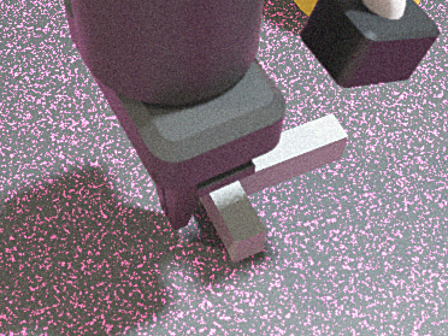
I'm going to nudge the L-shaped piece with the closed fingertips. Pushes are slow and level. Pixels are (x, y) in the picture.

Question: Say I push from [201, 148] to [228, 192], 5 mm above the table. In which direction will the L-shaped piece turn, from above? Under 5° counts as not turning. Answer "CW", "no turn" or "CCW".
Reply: CCW

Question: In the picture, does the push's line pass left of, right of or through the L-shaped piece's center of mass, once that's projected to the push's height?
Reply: Left of it

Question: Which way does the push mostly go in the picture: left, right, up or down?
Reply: down
